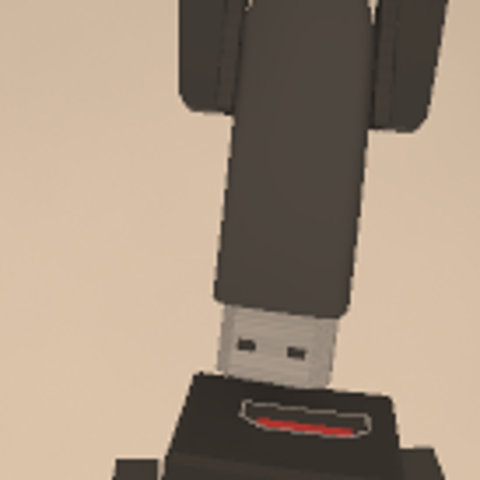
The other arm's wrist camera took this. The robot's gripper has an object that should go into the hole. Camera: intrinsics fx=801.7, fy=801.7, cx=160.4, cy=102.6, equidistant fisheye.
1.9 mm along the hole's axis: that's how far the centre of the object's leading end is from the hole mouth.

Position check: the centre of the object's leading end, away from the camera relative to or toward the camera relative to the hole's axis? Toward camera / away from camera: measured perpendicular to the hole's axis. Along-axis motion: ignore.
Away

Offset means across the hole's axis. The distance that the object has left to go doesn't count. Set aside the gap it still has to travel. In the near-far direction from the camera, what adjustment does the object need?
Move it nearer the camera.

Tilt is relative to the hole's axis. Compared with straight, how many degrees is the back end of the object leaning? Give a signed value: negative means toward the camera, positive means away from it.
+13°

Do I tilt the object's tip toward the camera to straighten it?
No.

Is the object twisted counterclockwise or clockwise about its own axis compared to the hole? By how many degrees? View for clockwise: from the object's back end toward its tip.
Clockwise, 12 degrees

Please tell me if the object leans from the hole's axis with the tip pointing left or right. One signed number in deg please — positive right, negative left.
1

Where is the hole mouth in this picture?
[305, 421]

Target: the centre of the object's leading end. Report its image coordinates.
[270, 379]

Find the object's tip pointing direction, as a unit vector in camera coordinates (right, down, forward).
[-0.11, 0.99, -0.09]

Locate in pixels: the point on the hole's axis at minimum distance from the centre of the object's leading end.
[308, 407]

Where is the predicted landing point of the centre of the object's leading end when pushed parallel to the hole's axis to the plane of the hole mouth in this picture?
[268, 393]
